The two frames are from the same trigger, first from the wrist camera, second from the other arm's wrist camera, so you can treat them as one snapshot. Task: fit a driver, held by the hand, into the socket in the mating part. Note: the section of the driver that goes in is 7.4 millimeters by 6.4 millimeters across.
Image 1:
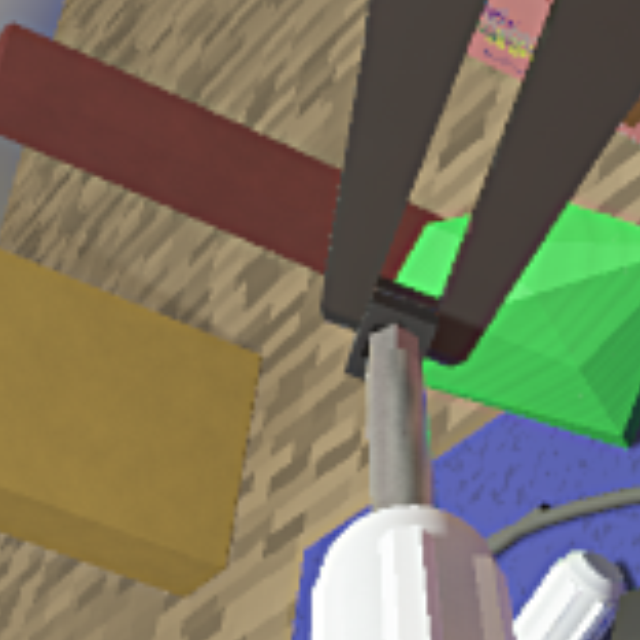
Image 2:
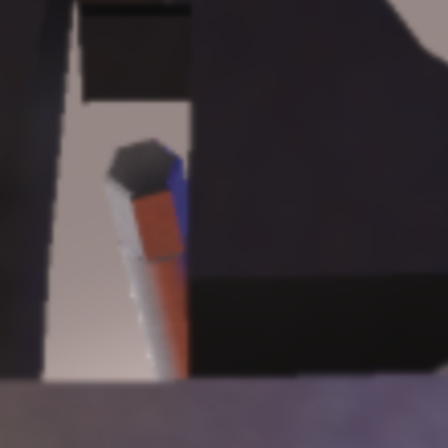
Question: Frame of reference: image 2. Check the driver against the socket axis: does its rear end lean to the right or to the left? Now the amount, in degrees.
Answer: 6 degrees right
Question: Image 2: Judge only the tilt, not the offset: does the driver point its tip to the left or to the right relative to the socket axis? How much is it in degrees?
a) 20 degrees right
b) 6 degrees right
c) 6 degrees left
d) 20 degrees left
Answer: c
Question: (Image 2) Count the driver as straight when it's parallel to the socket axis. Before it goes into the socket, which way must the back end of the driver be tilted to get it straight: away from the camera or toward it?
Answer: The back end must be tilted 6° toward the camera.
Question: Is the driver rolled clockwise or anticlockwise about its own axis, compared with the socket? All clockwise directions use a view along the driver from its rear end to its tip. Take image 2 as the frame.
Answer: anticlockwise
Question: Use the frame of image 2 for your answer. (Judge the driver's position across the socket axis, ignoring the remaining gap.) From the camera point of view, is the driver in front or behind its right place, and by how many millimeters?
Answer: In front, 2.5 mm
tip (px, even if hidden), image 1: (392, 348)
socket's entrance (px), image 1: (390, 349)
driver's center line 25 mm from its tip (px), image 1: (397, 418)
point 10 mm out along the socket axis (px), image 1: (387, 364)
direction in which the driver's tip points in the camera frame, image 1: [-0.10, -0.47, 0.88]
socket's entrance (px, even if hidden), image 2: (140, 59)
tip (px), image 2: (141, 166)
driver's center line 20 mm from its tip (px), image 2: (170, 289)
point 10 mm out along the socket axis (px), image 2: (143, 139)
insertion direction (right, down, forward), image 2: [0.00, -0.83, -0.55]
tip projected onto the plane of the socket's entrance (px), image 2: (137, 78)
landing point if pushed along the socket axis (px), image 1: (395, 332)
